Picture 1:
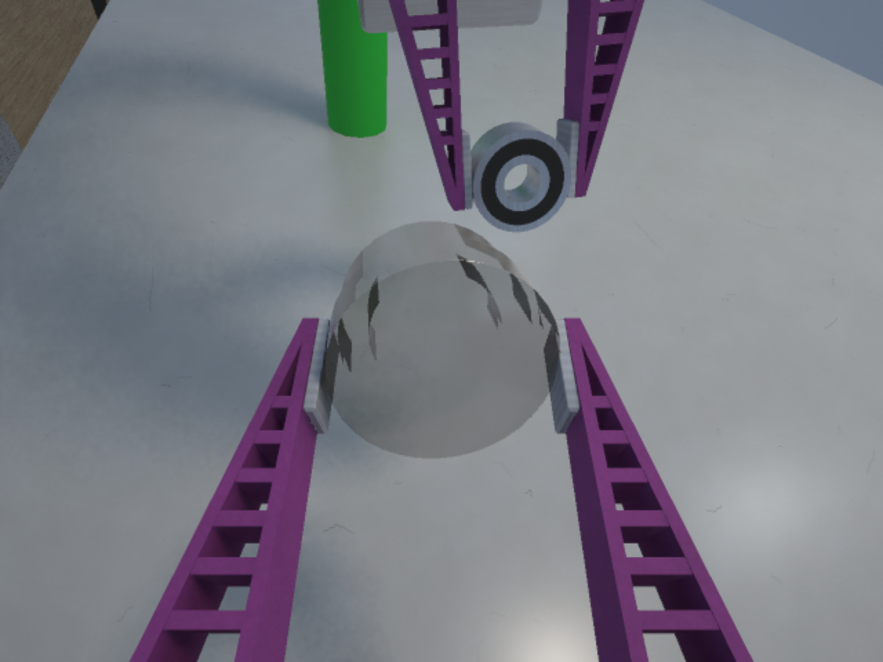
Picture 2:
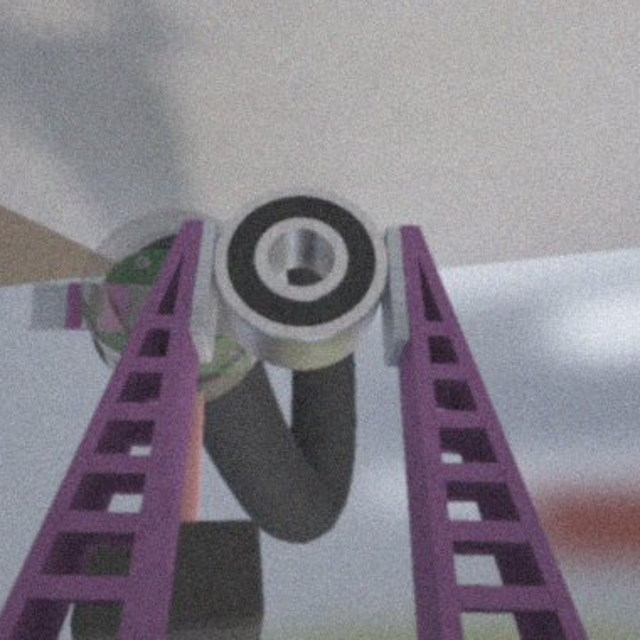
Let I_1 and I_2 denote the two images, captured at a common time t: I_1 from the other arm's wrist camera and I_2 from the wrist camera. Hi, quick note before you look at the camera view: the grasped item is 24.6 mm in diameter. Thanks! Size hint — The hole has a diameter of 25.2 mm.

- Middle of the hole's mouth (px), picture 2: (167, 279)
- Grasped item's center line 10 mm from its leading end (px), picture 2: (301, 263)
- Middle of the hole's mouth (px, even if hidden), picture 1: (428, 306)
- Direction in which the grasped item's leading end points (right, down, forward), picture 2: [-0.02, 0.52, 0.85]
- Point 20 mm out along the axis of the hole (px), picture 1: (418, 269)
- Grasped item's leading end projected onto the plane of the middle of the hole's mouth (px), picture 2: (297, 356)
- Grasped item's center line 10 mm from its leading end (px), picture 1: (511, 173)
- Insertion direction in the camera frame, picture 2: [-0.02, 0.55, 0.83]
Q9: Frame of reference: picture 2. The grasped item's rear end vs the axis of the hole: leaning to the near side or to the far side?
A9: Near side
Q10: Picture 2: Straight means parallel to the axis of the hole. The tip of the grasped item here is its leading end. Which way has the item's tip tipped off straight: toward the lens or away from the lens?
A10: Away from the lens, by 2°.
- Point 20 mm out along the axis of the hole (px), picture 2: (148, 225)
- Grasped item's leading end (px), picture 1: (522, 183)
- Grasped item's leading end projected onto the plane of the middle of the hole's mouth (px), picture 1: (561, 214)
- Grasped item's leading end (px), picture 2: (299, 293)
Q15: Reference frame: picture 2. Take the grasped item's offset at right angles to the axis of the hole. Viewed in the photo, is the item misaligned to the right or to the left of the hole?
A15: Right
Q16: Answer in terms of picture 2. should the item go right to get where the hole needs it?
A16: no
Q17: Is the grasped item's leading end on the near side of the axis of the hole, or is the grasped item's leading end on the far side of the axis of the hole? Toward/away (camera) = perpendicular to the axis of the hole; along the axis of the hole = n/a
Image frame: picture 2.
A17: Near side
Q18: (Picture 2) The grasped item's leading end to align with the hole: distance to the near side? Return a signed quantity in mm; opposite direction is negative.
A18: -23
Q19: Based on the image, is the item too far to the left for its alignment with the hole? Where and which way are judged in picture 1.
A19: No
